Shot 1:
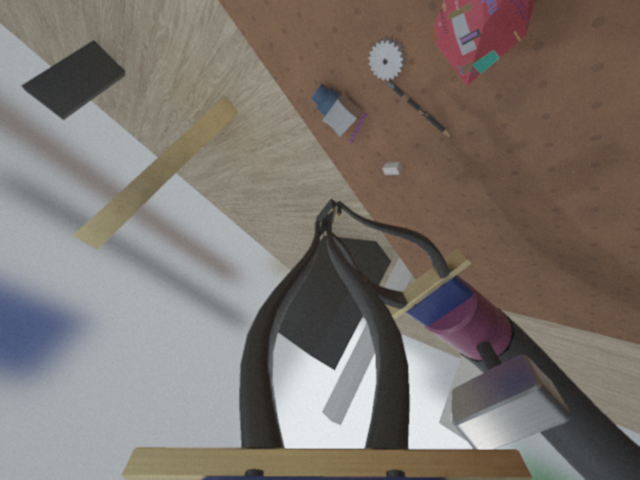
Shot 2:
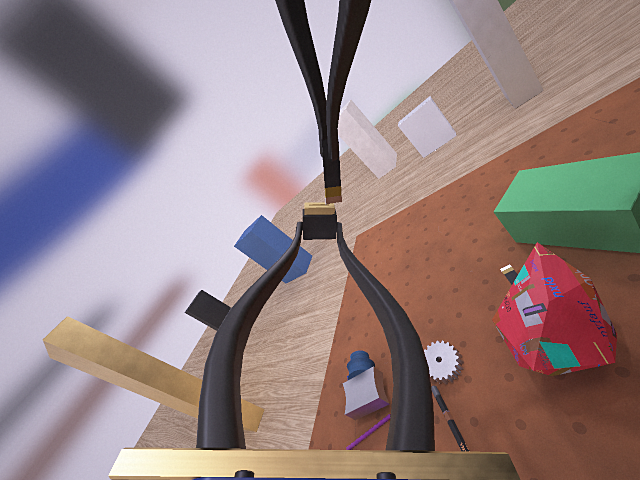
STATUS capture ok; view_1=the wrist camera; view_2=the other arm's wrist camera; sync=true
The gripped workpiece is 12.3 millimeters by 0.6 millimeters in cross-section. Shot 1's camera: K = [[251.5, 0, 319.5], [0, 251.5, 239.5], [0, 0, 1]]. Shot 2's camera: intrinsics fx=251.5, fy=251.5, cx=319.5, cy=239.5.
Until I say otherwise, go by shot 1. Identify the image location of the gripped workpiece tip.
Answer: (335, 214)
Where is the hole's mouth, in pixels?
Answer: (328, 222)
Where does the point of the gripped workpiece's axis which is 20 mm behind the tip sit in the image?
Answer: (328, 221)
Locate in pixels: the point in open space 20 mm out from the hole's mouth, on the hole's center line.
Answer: (329, 234)
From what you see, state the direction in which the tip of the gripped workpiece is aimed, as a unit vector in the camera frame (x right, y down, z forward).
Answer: [0.31, -0.34, 0.89]
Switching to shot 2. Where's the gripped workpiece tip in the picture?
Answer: (334, 202)
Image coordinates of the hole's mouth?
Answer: (319, 204)
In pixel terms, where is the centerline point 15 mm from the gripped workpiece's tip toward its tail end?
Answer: (332, 178)
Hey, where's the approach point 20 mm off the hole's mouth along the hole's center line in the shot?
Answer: (319, 174)
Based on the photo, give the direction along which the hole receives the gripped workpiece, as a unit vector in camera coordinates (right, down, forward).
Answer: [-0.01, 0.82, 0.57]
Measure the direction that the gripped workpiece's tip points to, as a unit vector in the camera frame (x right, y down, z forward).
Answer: [0.08, 0.96, 0.27]
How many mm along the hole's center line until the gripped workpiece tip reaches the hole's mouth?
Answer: 1.0 mm
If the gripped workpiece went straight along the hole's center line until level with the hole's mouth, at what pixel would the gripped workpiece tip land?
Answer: (333, 204)
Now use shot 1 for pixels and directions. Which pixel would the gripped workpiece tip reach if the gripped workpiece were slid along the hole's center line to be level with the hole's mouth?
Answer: (335, 213)
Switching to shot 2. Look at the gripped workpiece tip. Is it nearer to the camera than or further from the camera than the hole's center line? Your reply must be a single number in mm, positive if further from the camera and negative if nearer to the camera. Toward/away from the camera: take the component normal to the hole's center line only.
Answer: 1.2
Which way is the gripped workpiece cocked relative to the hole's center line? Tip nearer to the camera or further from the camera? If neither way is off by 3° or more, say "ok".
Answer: Nearer
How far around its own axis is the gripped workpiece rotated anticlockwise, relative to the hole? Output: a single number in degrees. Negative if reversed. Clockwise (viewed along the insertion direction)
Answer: 29
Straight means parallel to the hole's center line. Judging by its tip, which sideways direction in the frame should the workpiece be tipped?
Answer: Left
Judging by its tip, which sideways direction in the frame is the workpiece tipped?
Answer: Right
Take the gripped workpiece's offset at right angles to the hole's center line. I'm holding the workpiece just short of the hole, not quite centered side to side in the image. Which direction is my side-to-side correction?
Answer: Leftward.
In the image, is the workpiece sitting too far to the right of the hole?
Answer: Yes
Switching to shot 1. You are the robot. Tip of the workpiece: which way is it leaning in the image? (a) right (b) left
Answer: a
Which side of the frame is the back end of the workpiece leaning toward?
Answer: Left
